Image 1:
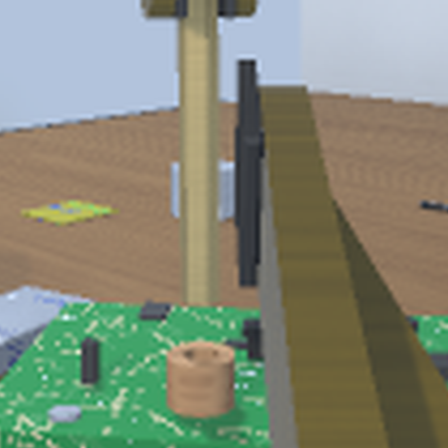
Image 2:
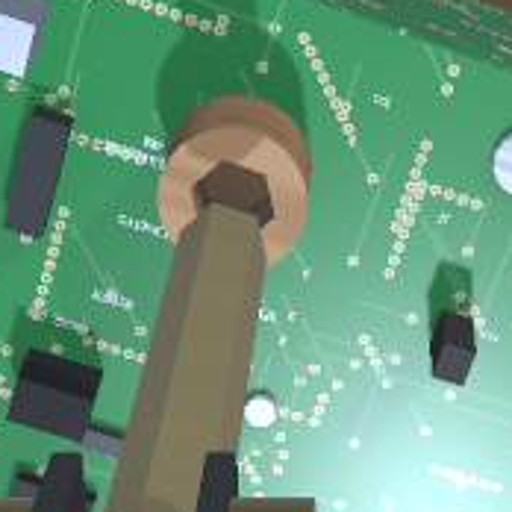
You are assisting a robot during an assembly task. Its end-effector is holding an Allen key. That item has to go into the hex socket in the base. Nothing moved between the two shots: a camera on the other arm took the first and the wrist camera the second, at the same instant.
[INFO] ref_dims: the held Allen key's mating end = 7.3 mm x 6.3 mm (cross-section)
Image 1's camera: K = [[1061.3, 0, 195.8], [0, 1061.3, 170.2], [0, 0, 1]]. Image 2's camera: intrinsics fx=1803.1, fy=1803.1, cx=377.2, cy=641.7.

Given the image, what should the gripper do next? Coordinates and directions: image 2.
It's lined up and straight, so guide it straight in.
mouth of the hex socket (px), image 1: [200, 353]
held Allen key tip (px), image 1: [200, 302]
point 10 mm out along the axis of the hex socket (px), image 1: [200, 302]
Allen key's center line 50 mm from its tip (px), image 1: [198, 29]
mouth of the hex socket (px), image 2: [232, 202]
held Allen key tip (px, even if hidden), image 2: [224, 243]
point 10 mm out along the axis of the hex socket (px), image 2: [224, 243]
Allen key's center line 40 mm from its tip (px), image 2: [175, 476]
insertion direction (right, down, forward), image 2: [0.00, -0.54, 0.84]
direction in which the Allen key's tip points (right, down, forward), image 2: [0.00, -0.55, 0.84]
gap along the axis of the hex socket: 0.0099 m
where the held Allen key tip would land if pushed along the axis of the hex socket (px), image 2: [232, 202]
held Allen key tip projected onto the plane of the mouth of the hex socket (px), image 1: [200, 353]
